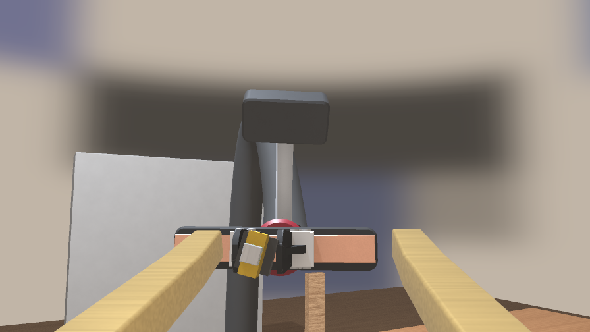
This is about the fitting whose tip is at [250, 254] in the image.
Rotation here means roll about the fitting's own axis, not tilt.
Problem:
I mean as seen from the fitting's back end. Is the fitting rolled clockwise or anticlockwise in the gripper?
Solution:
anticlockwise
